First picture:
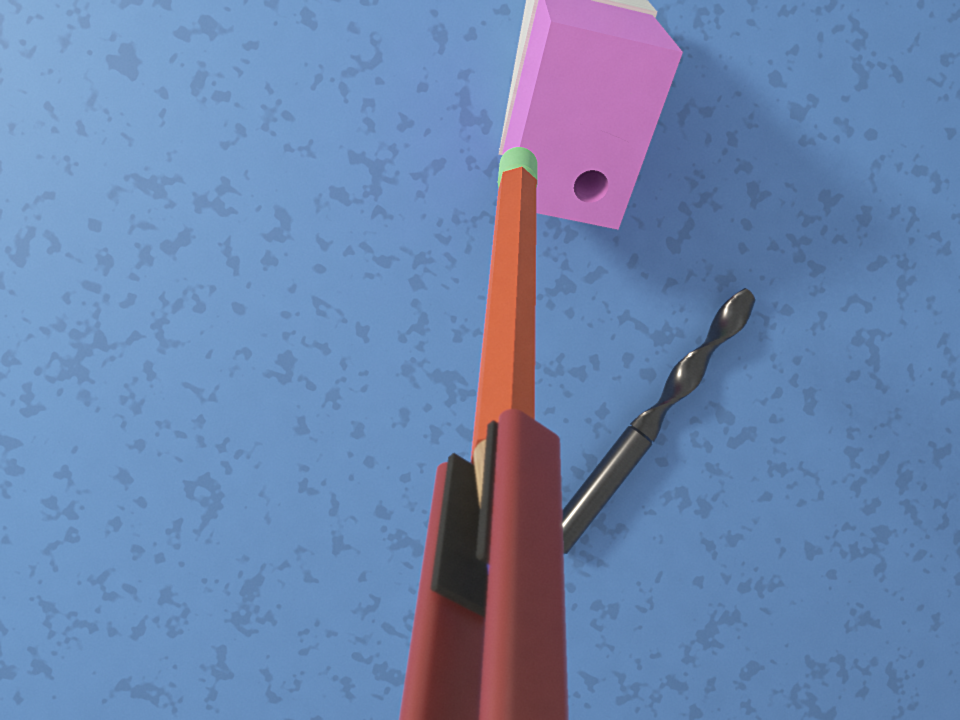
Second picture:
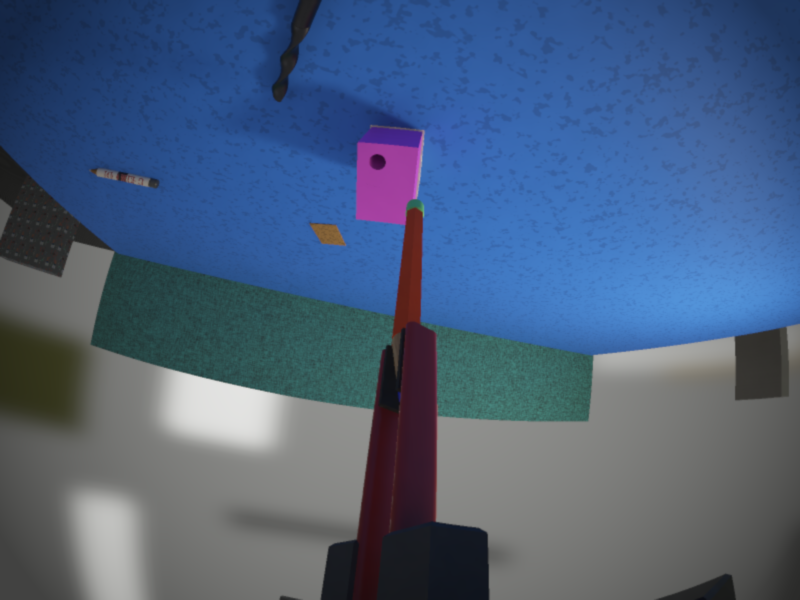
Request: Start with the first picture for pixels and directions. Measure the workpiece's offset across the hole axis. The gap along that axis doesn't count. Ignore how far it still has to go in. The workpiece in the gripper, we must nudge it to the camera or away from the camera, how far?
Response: Away from the camera, 22 mm.
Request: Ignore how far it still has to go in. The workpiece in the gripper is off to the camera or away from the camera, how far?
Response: To the camera, 22 mm.
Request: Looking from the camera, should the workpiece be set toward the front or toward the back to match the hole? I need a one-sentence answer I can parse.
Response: It should be set toward the back.
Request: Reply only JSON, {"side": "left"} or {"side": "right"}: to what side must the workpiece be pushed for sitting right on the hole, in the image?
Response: {"side": "right"}
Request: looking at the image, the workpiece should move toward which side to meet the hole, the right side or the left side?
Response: the right side
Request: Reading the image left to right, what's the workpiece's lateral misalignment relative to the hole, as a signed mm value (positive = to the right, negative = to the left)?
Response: -17 mm
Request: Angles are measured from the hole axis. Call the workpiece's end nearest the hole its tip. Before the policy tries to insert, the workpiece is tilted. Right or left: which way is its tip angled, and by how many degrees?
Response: Right, 3 degrees
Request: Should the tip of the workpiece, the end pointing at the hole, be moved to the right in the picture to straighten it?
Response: No
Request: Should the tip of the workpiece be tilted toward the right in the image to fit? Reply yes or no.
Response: no
